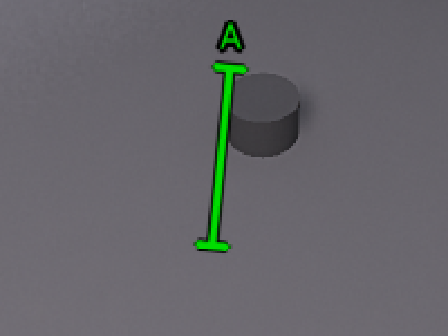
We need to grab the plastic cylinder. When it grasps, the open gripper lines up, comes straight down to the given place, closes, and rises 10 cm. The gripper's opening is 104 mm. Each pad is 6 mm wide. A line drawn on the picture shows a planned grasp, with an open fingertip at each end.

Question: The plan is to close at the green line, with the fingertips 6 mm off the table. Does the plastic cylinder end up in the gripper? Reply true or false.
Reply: false
